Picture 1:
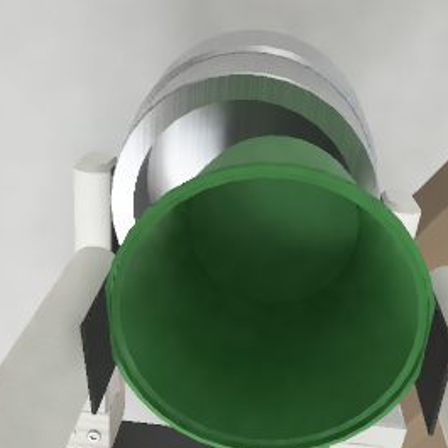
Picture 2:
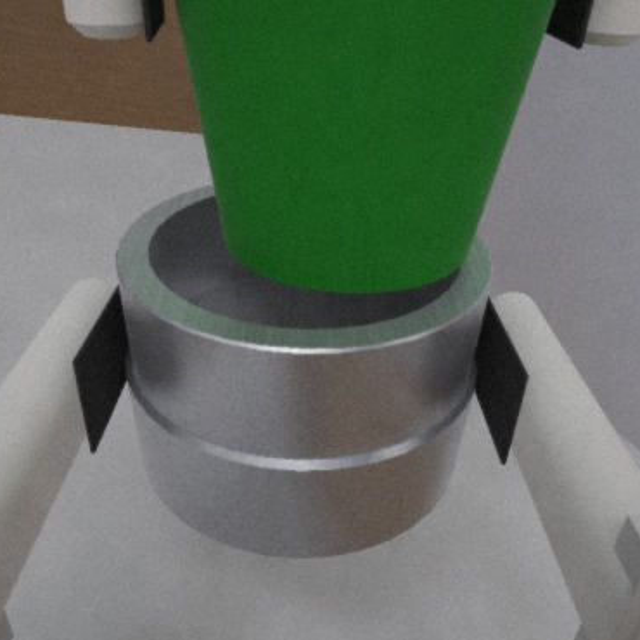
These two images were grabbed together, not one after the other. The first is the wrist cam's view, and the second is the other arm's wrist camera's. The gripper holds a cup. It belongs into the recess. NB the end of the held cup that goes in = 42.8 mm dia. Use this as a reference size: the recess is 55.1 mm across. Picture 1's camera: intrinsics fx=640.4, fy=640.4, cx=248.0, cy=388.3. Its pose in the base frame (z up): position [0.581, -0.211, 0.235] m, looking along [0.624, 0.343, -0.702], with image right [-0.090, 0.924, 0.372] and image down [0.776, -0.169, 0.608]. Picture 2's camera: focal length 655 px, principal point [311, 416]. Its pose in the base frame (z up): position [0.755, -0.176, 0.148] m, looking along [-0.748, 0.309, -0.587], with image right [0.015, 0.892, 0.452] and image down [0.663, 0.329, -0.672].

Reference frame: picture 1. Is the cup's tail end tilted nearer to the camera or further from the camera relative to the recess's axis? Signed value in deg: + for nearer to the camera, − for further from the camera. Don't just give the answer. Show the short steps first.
If it were straight, the cup would be seen about 23° from end-on
It's seen about 21° from end-on
Its tail end leans 23 - 21 = 2° nearer to the camera, so its leading end points further from the camera
Answer: 2
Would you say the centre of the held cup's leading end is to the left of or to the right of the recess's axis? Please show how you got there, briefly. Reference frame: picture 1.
Leading end at [273, 227], recess at [244, 219]
Gap along the axis ≈ 2.1 mm
Pushed straight in, it lands at [273, 223]
Its miss has a component of 29.2 px to the right
Scale that way ≈ 4.07 px/mm
Offset = 29.2 / 4.07 = 7.2 mm
Answer: right
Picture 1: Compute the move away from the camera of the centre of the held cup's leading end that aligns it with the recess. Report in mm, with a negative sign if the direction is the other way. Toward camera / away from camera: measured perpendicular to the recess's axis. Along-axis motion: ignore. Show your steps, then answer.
Picture 1: leading end at [273, 227], recess at [244, 219]
Picture 2: leading end at [346, 235], recess at [305, 244]
Let g be the gap along the axis, d the offset away from picture 1's camera, and s the offset to the right in picture 1
s ≈ 7.2 mm
In picture 1 it looks 0.8 mm out along the axis: 0.39 g + 0.92 d - 0.05 s = 0.8
In picture 2 it looks 1.8 mm out along the axis: 0.9 g - 0.44 d + 0.01 s = 1.8
Solving: g = 2.1 mm, d = 0.4 mm
Answer: -0.4
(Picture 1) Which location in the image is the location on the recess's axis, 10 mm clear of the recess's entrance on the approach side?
[242, 236]
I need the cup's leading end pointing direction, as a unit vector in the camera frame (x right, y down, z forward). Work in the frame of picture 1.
[0.05, -0.58, 0.81]
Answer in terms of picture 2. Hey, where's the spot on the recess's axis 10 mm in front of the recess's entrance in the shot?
[307, 188]
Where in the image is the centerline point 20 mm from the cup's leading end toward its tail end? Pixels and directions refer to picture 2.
[354, 113]
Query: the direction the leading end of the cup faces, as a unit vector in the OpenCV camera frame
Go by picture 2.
[-0.03, 0.78, 0.62]
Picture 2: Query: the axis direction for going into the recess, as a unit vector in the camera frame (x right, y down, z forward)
[-0.03, 0.76, 0.65]
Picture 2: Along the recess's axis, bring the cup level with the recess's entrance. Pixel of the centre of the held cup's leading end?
[345, 246]
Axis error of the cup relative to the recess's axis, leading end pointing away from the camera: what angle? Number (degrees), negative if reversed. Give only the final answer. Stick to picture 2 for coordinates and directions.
-2
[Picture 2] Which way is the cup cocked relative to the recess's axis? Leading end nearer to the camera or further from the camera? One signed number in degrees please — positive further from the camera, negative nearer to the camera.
-2
